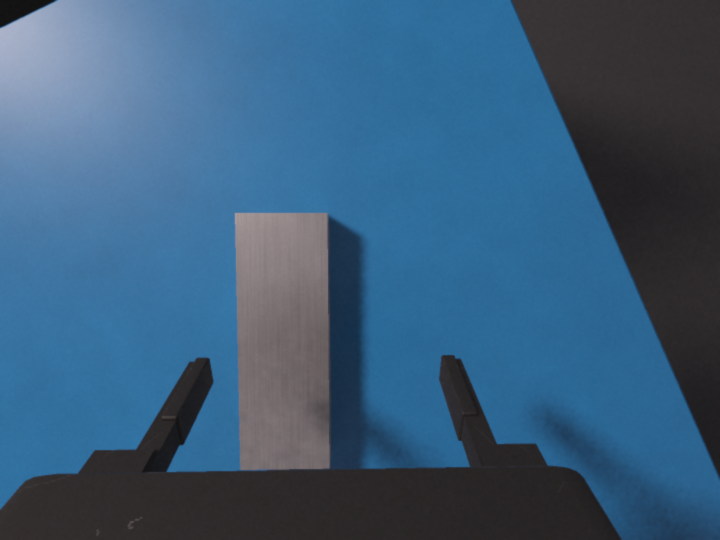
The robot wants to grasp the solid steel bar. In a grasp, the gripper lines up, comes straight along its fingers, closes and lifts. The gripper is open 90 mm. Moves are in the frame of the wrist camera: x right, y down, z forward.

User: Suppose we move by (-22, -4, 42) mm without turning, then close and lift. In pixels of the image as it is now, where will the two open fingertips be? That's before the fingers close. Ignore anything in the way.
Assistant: (198, 341) and (378, 340)

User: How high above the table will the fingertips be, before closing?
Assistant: 8 mm

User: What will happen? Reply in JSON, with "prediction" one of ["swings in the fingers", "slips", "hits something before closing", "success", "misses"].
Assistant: {"prediction": "success"}

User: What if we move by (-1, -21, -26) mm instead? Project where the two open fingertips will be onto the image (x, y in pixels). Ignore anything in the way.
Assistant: (181, 325) and (452, 323)
